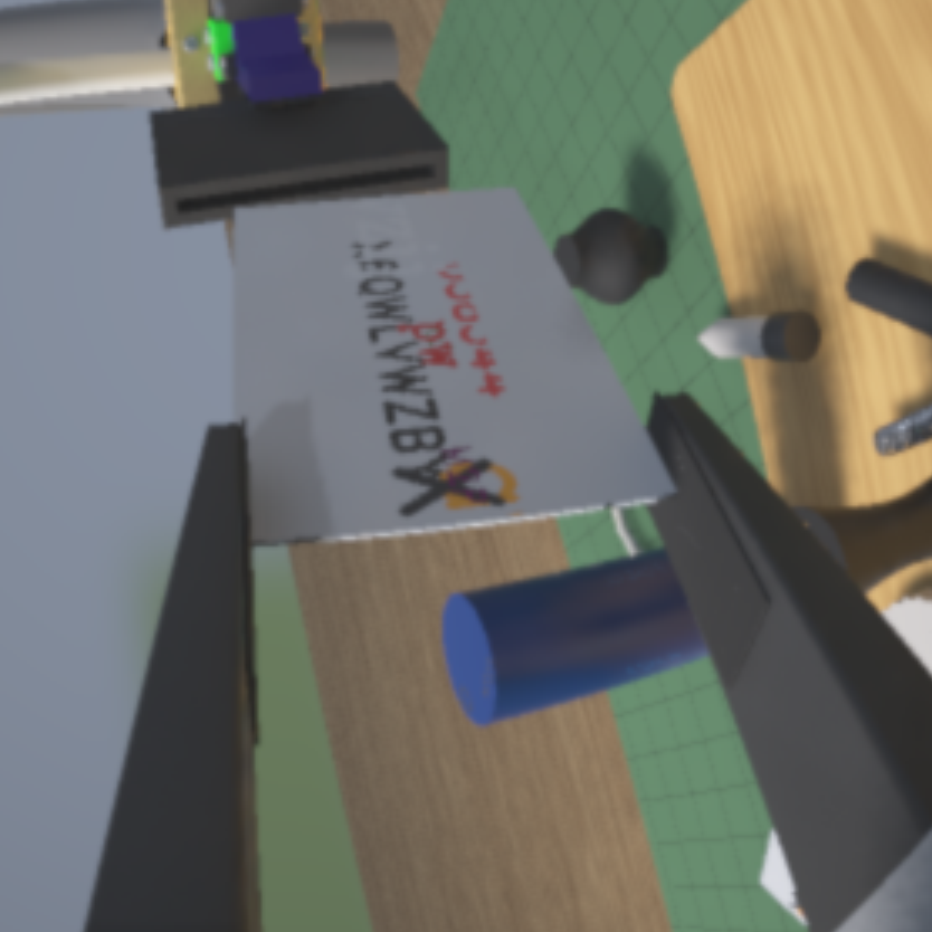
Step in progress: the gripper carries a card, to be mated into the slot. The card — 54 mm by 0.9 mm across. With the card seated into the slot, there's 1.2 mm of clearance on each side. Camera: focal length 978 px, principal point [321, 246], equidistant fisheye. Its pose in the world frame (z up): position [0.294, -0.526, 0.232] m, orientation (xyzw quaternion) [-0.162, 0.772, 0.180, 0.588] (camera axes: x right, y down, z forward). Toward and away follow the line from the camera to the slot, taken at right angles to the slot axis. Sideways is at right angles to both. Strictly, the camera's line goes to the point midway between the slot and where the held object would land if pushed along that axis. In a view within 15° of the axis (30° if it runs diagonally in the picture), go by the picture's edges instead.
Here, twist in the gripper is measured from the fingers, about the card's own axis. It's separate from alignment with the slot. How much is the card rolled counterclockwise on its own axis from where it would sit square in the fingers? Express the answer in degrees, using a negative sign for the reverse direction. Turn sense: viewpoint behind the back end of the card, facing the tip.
3
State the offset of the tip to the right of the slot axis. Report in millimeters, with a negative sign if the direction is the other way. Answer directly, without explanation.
11
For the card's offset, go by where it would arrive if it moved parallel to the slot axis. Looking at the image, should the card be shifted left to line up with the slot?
Yes
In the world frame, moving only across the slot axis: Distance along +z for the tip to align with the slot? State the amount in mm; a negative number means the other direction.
9
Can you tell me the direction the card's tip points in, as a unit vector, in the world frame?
[0.98, -0.02, -0.18]
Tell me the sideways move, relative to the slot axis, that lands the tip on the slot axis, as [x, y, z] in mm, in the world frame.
[0.5, 7.7, 8.5]
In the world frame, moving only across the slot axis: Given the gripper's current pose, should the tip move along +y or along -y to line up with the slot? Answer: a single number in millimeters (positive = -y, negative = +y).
-8
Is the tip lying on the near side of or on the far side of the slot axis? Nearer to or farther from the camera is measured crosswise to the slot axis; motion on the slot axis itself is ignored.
Near side
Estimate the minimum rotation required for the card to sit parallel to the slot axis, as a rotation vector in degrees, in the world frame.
[0, -7, 1]
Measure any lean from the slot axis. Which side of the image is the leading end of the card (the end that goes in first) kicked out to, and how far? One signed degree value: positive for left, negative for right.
-7°
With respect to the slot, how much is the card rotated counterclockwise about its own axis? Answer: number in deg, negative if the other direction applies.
0
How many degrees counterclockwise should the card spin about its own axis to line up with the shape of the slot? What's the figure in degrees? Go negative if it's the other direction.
0
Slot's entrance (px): [308, 188]
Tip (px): [376, 199]
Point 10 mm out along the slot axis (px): [317, 208]
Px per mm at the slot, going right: 4.7
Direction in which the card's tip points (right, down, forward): [-0.07, -0.49, 0.87]
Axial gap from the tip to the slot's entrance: 23 mm
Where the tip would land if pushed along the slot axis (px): [349, 152]
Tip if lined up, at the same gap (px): [330, 237]
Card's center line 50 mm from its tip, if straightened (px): [459, 343]
